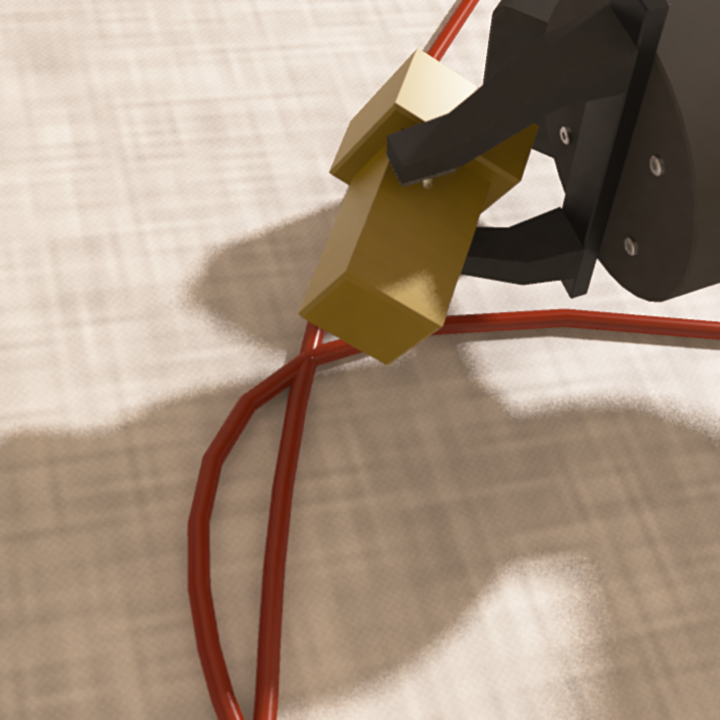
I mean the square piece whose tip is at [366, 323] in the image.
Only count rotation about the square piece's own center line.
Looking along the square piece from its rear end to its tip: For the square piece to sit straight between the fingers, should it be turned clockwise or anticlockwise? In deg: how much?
Clockwise, 27°
